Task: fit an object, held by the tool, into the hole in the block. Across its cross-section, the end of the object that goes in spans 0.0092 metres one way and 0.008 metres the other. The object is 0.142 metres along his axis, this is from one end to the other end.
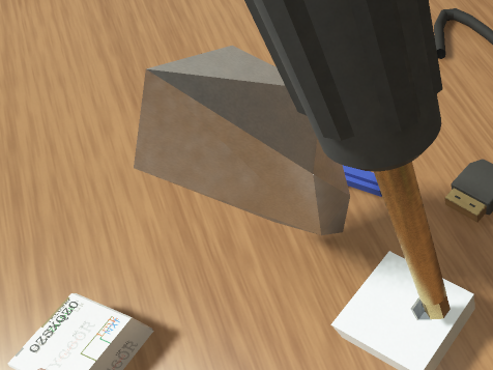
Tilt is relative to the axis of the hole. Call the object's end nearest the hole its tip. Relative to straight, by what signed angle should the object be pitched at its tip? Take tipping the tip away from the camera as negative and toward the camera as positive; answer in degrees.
-8°

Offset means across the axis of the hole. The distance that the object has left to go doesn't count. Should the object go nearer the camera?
No

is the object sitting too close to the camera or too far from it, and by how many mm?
too close to the camera, 4 mm

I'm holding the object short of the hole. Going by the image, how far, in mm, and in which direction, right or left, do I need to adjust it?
4 mm, left

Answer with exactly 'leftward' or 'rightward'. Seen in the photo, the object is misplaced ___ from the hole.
rightward

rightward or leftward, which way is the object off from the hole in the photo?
rightward
